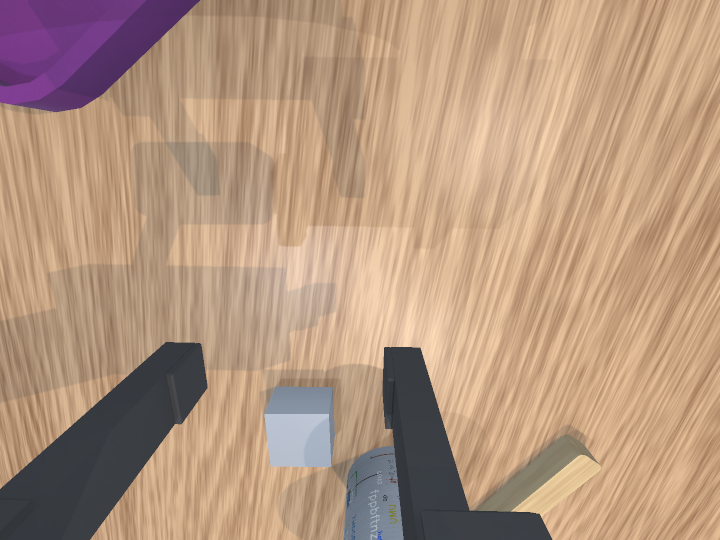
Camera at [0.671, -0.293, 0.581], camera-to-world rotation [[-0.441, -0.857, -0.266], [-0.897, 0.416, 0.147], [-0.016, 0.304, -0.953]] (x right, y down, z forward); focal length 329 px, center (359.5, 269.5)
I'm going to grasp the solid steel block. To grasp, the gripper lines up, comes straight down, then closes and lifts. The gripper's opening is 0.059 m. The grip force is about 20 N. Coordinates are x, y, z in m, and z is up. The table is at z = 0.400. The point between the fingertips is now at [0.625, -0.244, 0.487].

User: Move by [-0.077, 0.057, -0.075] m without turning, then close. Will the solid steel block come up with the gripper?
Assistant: Yes.

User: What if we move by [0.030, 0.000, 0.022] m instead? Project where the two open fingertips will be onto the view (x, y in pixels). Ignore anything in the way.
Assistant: [91, 320] and [334, 325]

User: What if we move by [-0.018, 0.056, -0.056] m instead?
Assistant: [186, 370] and [296, 373]

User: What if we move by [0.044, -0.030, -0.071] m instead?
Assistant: [271, 188] and [392, 190]

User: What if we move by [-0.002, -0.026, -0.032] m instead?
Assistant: [295, 300] and [438, 303]

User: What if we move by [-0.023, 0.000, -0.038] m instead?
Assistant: [271, 356] and [399, 358]

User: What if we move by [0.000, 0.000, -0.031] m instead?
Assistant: [240, 322] and [379, 325]

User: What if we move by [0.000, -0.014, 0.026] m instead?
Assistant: [204, 403] and [439, 408]

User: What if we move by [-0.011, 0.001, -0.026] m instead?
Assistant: [247, 350] and [388, 353]
